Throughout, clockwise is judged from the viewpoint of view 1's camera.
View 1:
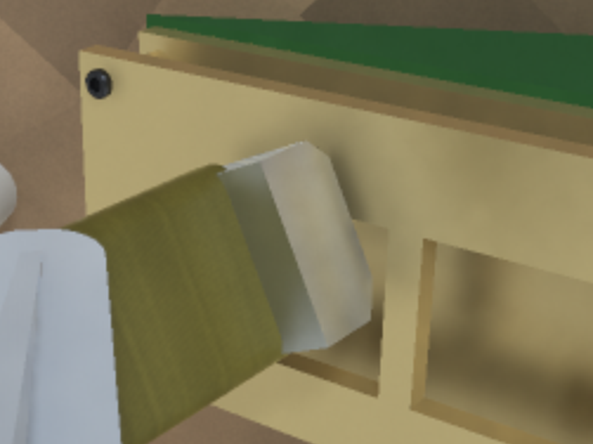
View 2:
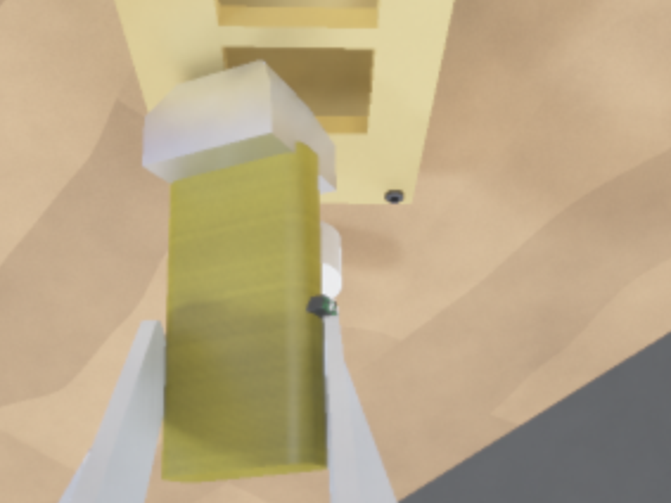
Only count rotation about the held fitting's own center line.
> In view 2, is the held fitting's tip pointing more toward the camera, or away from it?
Away
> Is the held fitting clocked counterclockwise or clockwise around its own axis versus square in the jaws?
Counterclockwise
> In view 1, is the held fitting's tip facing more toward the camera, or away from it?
Away
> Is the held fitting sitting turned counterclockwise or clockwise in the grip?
Counterclockwise
